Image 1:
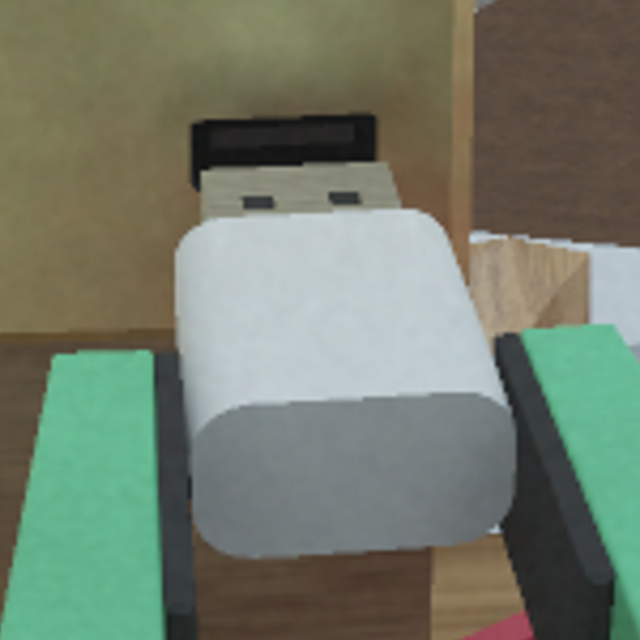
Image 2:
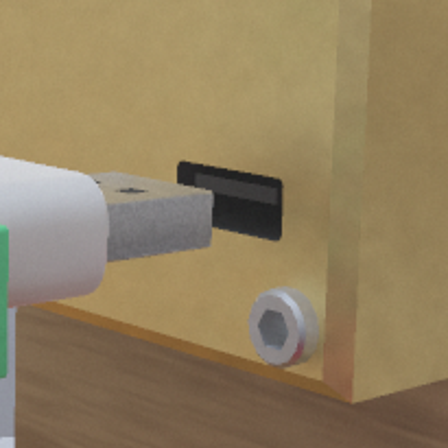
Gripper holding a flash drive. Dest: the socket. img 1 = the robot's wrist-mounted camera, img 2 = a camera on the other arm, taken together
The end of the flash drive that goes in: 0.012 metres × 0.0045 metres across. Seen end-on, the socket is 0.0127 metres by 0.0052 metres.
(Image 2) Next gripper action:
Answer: It's lined up and straight, so slide it straight in.
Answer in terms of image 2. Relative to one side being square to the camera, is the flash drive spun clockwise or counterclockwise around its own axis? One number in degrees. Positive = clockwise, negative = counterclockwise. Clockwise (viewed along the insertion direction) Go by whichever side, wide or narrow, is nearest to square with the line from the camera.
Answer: 13
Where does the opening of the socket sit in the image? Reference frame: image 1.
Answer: [284, 152]
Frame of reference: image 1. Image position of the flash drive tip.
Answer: [294, 196]
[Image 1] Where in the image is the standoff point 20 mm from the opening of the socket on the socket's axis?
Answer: [311, 285]
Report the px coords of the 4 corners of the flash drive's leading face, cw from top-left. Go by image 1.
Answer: [199, 168], [387, 159], [387, 223], [201, 232]
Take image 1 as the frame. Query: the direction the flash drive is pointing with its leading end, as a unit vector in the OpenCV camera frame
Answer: [-0.06, -0.25, 0.97]
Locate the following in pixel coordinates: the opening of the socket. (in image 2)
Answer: [227, 200]
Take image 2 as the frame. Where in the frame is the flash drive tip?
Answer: [162, 208]
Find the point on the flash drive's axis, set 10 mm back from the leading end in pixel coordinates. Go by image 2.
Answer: [64, 220]
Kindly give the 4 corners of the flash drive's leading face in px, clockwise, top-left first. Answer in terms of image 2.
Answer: [114, 170], [215, 190], [213, 247], [113, 224]
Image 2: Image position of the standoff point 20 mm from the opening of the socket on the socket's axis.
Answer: [35, 224]
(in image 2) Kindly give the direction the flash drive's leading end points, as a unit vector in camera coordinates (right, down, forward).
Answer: [0.72, -0.09, 0.69]
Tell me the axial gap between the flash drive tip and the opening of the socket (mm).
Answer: 7.3
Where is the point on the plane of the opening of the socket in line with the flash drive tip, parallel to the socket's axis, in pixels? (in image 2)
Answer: [228, 199]
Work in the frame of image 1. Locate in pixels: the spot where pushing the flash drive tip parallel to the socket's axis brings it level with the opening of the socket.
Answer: [284, 152]
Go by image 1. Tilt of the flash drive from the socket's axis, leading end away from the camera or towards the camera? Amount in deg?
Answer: 0°
